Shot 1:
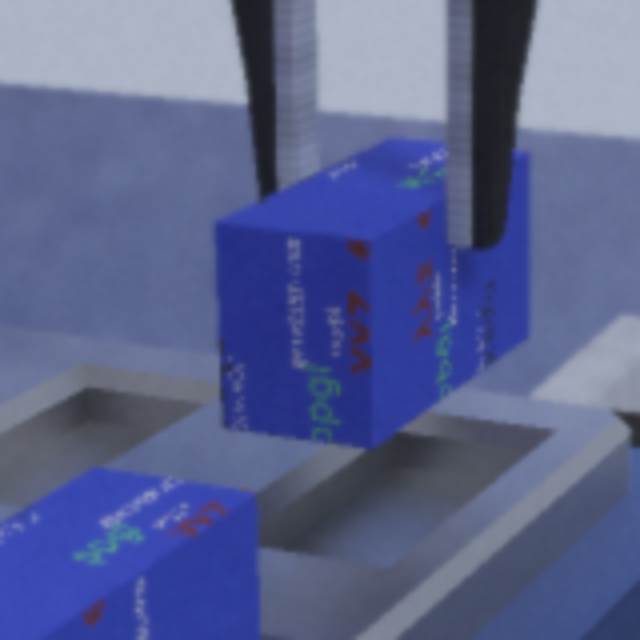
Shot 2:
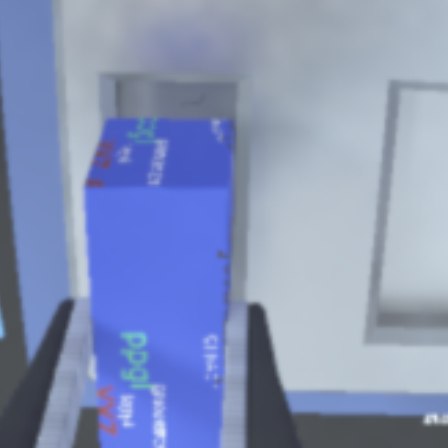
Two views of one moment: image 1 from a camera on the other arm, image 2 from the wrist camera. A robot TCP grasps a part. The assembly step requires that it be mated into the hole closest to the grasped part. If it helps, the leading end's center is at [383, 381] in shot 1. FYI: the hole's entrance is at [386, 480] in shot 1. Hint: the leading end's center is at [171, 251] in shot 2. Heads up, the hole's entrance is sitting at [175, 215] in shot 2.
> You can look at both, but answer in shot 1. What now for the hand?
It's lined up and straight, so slide it straight in.
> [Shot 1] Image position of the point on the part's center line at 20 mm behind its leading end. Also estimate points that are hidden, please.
[380, 186]
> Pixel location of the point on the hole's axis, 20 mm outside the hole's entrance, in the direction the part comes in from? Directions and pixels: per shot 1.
[384, 290]
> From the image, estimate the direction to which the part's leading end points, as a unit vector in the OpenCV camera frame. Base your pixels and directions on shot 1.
[-0.01, 0.94, 0.33]
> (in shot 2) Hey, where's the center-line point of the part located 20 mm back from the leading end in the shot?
[159, 334]
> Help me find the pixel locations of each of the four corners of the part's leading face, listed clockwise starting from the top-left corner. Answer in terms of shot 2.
[106, 117], [233, 119], [228, 369], [118, 366]
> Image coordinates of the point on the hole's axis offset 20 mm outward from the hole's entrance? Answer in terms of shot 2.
[164, 288]
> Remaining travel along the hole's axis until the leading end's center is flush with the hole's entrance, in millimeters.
10.5 mm
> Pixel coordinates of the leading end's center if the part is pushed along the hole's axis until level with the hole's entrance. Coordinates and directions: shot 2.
[176, 215]
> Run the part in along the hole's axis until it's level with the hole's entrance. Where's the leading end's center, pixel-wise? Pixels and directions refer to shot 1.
[385, 479]
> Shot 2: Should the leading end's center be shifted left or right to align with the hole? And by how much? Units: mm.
Left, 0.1 mm
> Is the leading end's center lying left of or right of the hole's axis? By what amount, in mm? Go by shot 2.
Right, 0.1 mm
